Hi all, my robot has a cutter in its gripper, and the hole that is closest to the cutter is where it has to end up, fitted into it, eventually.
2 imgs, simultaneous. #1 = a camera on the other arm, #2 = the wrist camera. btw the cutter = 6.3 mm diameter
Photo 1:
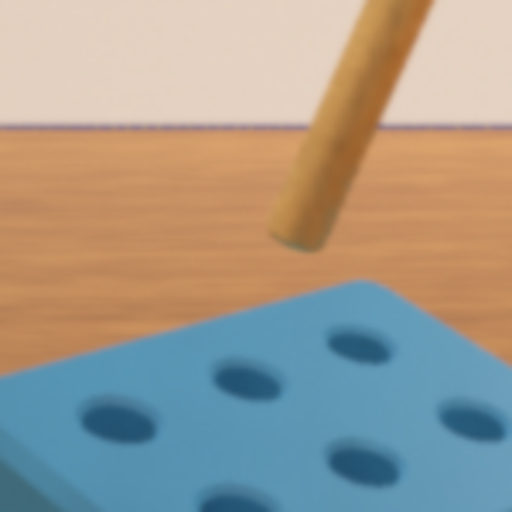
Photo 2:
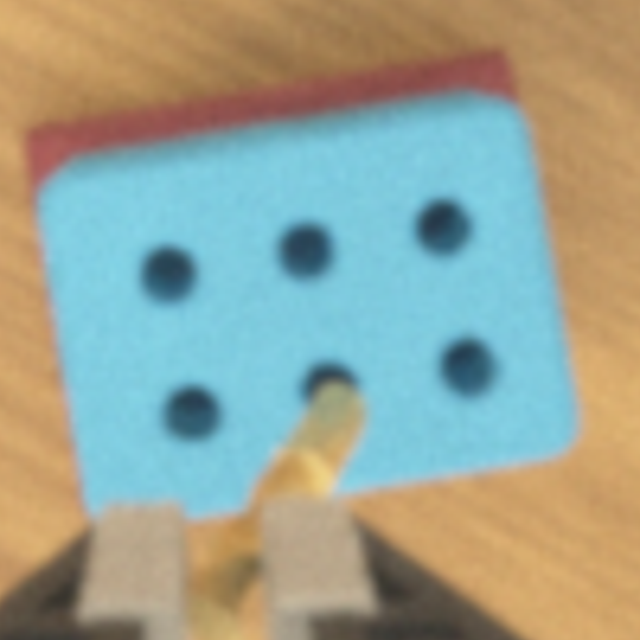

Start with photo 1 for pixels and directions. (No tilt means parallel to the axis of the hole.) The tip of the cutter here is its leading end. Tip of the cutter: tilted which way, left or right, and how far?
10° to the left
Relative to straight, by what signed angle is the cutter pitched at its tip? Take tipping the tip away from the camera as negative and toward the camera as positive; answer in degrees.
+8°
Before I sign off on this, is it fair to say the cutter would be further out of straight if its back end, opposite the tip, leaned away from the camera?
Yes
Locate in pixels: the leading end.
(292, 241)
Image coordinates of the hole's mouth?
(249, 378)
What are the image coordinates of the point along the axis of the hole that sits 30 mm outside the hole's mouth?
(315, 114)
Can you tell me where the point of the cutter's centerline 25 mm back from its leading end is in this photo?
(393, 15)
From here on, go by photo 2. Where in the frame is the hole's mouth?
(330, 391)
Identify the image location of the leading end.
(341, 411)
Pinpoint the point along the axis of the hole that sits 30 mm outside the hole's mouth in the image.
(352, 454)
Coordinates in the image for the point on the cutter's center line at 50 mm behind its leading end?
(254, 549)
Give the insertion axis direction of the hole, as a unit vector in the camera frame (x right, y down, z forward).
[0.01, 0.05, 1.00]
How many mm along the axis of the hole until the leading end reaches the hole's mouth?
16.7 mm
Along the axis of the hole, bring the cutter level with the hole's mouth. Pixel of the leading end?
(330, 379)
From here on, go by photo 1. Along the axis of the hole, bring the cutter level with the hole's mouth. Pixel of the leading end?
(256, 385)
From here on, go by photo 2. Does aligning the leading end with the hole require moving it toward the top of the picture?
No
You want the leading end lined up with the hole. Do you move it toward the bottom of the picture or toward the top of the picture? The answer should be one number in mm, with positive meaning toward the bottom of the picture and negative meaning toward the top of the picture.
1.3
